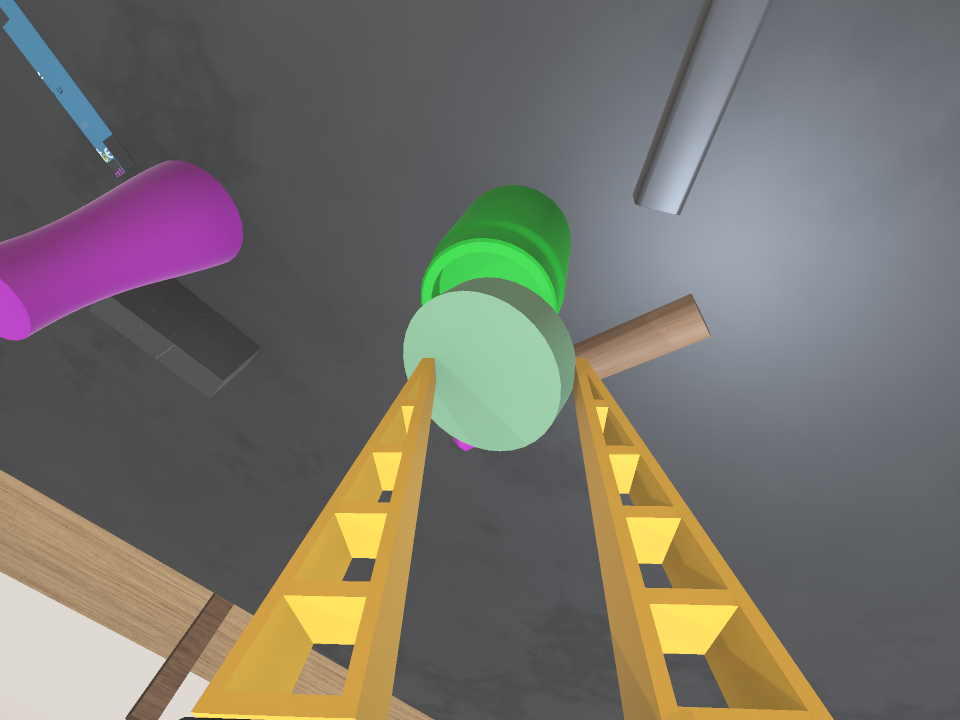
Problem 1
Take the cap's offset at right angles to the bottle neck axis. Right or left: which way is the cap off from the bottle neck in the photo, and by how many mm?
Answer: Right, 10 mm
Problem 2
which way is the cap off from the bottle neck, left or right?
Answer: right
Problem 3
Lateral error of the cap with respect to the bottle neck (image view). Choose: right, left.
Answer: Right
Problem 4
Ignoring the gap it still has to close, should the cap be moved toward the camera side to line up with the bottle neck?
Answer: Yes
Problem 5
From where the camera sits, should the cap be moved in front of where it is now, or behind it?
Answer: in front
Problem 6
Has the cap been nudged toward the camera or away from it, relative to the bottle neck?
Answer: Away from it
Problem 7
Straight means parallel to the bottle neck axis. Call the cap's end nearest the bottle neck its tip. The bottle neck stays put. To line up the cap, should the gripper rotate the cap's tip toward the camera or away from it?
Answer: Rotate the tip 2° toward the camera.
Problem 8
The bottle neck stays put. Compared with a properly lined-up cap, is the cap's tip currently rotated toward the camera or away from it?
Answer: The tip is rotated 2° away from the camera.
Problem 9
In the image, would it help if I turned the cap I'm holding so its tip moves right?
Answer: No
